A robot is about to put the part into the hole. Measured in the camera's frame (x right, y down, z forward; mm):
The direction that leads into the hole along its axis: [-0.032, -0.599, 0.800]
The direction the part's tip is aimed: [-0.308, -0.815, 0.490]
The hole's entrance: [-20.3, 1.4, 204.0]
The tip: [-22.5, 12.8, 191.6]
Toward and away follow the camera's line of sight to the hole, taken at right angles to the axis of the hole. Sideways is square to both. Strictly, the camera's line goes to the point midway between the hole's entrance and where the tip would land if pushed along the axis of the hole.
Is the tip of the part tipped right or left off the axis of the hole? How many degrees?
Left, 19°
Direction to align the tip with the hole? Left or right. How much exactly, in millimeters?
Right, 2.5 mm
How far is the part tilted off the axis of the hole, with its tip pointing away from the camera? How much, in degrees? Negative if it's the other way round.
-20
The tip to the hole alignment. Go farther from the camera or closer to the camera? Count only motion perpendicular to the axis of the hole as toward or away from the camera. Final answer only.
Closer
